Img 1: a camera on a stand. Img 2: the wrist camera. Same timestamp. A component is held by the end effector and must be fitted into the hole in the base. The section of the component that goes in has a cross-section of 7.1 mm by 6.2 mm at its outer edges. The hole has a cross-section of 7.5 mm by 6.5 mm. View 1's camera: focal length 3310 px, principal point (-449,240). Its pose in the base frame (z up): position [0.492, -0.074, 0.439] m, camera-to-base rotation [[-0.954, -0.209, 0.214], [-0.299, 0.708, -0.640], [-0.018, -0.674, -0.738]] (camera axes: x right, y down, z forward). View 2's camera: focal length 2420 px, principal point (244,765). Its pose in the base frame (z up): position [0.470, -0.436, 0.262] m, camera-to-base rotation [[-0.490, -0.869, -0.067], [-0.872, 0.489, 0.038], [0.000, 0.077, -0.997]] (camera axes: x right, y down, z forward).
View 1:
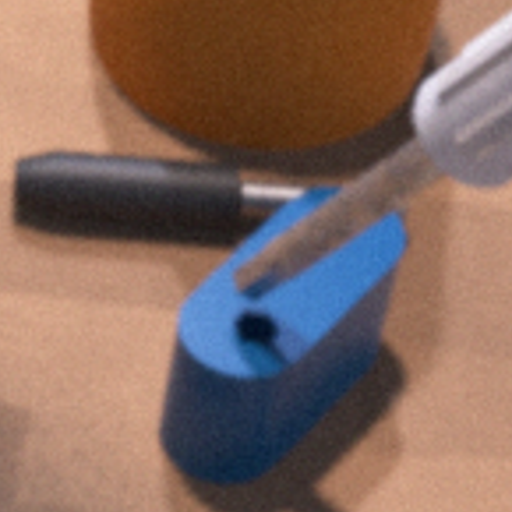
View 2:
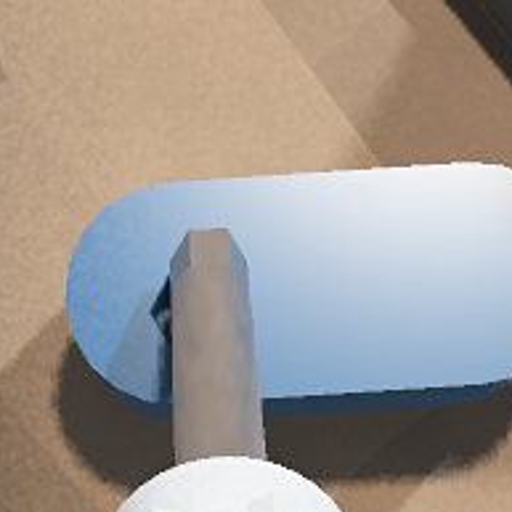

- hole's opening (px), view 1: (256,328)
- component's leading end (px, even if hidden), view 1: (249,282)
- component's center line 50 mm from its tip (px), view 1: (420,164)
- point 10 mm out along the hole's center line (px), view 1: (264,287)
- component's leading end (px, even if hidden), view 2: (208,259)
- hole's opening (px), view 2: (190,310)
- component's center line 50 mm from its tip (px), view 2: (222,496)
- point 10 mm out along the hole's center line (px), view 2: (188,298)
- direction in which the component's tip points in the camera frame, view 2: [-0.03, -0.53, 0.84]
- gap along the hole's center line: 6.5 mm
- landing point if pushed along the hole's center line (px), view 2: (209,268)
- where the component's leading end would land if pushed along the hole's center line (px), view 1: (243,309)
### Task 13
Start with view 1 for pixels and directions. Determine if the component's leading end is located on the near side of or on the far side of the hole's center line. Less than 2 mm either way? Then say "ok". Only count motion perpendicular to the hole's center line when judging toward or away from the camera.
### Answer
far side
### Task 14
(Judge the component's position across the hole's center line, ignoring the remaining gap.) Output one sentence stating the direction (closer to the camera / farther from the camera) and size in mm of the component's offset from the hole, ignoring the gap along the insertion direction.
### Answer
The component is 3.5 mm farther from the camera.
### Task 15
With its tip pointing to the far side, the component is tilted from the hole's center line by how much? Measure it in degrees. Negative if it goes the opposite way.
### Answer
13
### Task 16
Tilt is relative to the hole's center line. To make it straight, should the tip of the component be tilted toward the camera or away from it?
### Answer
The tip should be tilted 13° toward the camera.
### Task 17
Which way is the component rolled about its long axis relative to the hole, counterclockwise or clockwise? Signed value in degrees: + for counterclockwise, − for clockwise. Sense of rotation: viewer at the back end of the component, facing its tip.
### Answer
-4
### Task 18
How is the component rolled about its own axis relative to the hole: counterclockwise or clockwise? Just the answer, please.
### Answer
clockwise
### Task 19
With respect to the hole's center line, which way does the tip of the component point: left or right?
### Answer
left
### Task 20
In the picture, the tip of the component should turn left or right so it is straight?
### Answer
right
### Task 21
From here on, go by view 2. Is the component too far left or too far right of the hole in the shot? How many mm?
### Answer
Right, 1.8 mm
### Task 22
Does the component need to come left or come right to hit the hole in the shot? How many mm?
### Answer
Left, 1.8 mm
